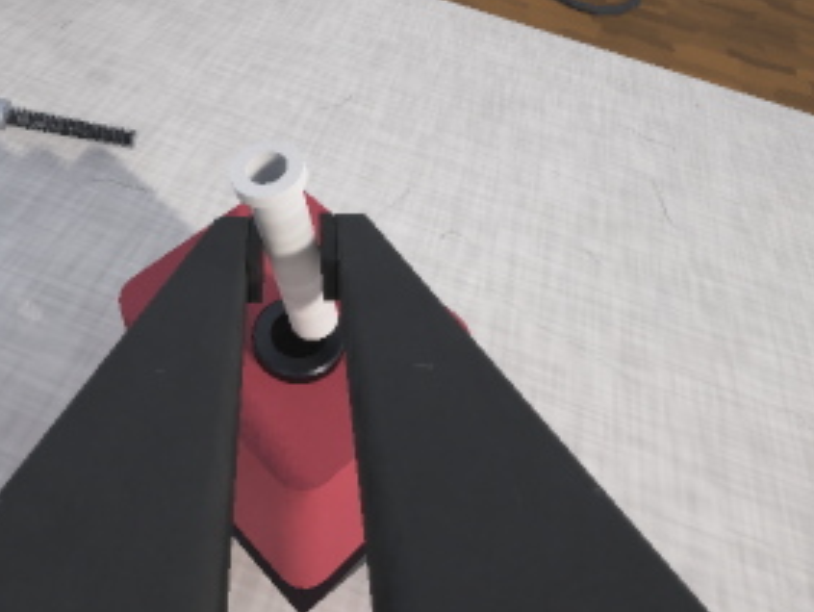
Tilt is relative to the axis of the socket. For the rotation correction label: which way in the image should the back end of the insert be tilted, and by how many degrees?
Right, 10°

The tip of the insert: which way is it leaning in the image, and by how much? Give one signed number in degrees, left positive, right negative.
-10°

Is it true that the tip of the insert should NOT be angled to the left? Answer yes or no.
no

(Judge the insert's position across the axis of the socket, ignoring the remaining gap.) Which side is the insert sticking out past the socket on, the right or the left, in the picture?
right

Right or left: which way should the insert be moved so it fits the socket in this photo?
left
